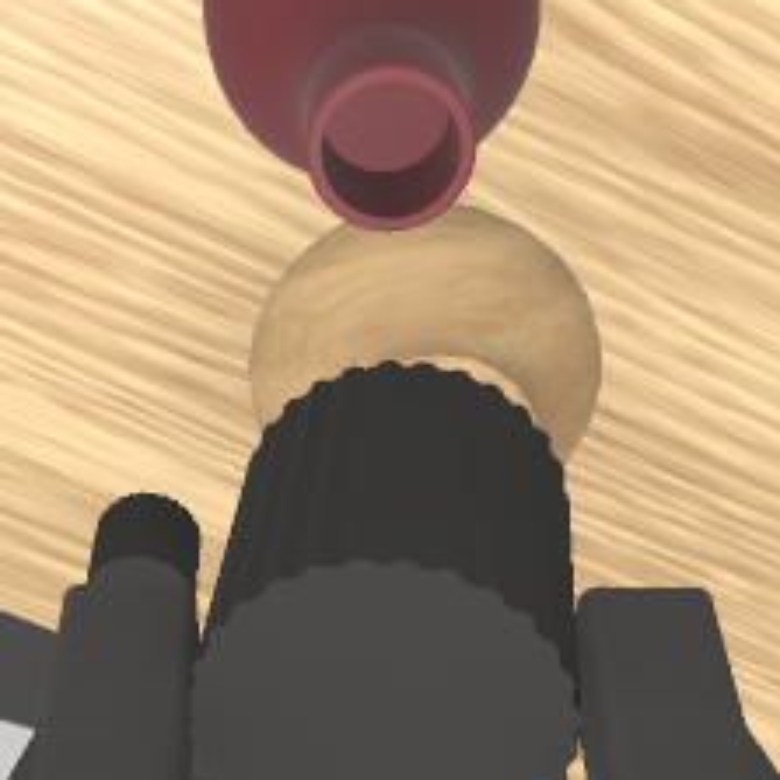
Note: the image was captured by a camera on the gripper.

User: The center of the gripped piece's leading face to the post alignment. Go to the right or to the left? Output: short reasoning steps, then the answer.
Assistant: Leading end at (404, 509), post at (391, 151)
Gap along the axis ≈ 67.5 mm
Pushed straight on, it lands at (369, 173)
Its miss has a component of 24.6 px to the left
Scale that way ≈ 9.75 px/mm
Offset = 24.6 / 9.75 = 2.5 mm
=> right
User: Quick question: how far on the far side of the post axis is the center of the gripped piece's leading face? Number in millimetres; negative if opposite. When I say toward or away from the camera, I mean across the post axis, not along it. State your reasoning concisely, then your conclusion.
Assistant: Leading end at (404, 509), post at (391, 151)
Gap along the axis ≈ 67.5 mm
Pushed straight on, it lands at (369, 173)
Its miss has a component of 19.0 px further from the camera
Scale that way ≈ 9.44 px/mm
Offset = 19.0 / 9.44 = 2.0 mm
=> 2.0
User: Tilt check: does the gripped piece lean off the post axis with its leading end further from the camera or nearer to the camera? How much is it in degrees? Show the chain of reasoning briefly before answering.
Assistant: Leading end at (404, 509)
20 mm back along its center line: (387, 673)
If it were straight, that would be at (422, 678)
The difference has a component of 8.1 px nearer to the camera
At about 13.27 px/mm, that's 8.1 / 13.27 = 0.6 mm
Its tail end leans asin(0.6 / 20) = 2° that way, so its leading end points further from the camera
=> 2° further
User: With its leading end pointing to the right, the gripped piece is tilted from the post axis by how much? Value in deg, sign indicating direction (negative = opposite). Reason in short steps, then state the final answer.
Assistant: Leading end at (404, 509)
20 mm back along its center line: (387, 673)
If it were straight, that would be at (422, 678)
The difference has a component of 34.6 px to the left
At about 16.55 px/mm, that's 34.6 / 16.55 = 2.1 mm
Its tail end leans asin(2.1 / 20) = 6° that way, so its leading end points to the right
=> 6
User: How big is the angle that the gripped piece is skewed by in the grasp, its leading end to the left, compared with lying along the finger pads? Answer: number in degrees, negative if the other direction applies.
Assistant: -5
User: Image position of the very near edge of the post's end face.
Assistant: (380, 65)
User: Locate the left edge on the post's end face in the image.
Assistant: (306, 163)
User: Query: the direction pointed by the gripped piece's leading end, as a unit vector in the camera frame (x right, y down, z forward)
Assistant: [0.11, -0.55, 0.83]
